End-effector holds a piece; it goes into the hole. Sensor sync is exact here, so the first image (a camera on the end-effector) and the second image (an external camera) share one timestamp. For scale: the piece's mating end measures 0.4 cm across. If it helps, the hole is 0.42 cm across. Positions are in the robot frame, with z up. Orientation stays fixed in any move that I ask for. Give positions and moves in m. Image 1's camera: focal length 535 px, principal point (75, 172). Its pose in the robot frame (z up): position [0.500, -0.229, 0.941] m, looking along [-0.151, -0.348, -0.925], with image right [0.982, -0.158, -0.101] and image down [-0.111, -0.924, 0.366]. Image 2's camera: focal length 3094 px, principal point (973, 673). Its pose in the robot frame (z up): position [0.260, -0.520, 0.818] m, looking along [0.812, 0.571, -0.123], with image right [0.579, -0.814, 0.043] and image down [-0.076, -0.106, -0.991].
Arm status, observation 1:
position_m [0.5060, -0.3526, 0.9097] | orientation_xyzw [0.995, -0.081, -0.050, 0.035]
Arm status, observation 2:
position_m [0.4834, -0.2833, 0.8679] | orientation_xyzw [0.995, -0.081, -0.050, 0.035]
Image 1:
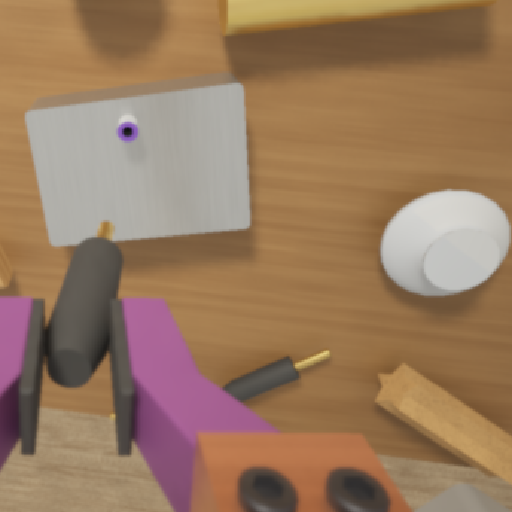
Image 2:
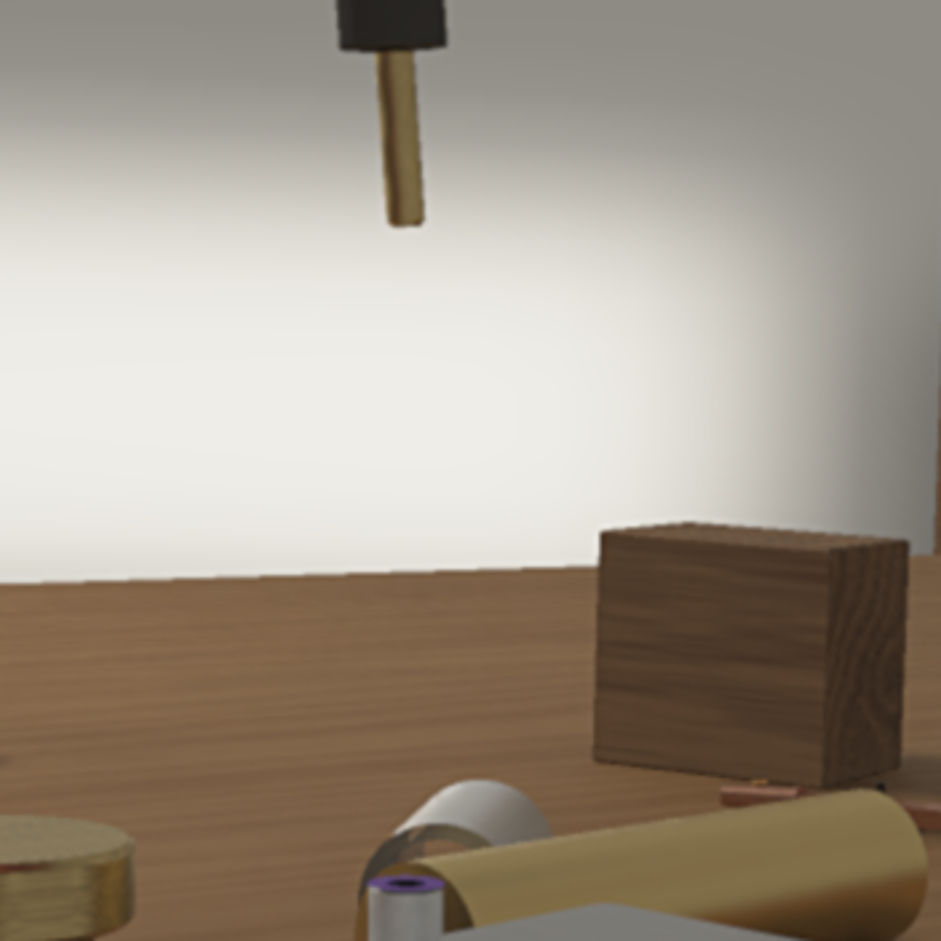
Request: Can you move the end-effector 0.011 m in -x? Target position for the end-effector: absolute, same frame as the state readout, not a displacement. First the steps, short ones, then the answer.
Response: Now at [0.4834, -0.2833, 0.8679]
Move by [-0.0110, 0.0000, 0.0000]
x: 0.4834 - 0.0110 = 0.4724
y: -0.2833 + 0.0000 = -0.2833
z: 0.8679 + 0.0000 = 0.8679
So: [0.4724, -0.2833, 0.8679]
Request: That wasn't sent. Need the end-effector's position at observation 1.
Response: [0.5060, -0.3526, 0.9097]
